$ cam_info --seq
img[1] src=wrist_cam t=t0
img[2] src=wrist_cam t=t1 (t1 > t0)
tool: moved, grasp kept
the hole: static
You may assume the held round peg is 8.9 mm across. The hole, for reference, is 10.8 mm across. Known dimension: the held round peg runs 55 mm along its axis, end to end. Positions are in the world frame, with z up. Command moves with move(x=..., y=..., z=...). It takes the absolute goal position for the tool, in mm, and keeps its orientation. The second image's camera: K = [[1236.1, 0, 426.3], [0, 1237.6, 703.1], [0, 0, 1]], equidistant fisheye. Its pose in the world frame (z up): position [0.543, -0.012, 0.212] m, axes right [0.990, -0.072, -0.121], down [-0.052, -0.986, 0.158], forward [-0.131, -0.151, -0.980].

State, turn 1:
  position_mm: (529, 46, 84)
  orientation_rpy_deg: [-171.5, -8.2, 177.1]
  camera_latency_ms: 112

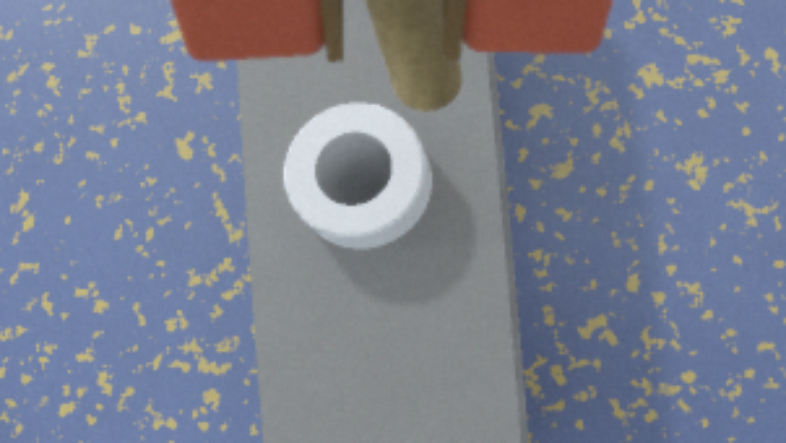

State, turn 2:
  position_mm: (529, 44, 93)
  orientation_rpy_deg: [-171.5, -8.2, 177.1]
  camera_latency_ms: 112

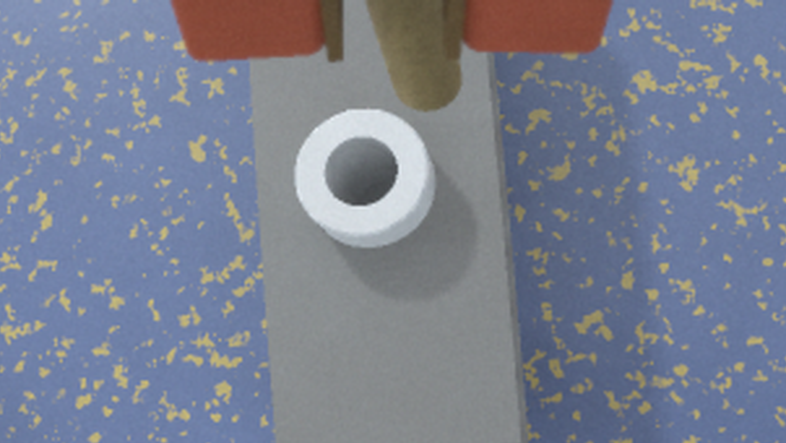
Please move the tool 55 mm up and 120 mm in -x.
move(x=409, y=44, z=148)
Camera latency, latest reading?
112 ms
